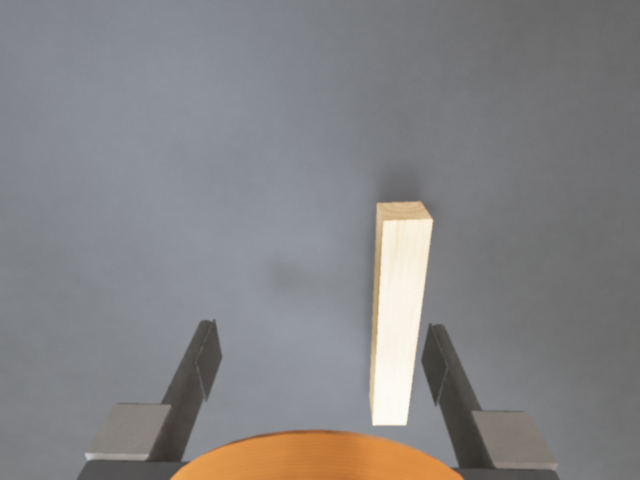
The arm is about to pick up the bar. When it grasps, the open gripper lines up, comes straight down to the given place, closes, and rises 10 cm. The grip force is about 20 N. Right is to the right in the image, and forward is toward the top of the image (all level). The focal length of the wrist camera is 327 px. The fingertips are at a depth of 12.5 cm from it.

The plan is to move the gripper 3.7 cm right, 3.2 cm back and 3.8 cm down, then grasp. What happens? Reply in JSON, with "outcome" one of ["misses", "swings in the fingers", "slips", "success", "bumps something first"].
{"outcome": "success"}

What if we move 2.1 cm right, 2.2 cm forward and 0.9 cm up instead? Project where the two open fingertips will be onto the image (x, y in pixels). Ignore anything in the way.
[264, 311] and [506, 315]

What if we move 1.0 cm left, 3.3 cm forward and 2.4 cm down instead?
[199, 233] and [396, 236]
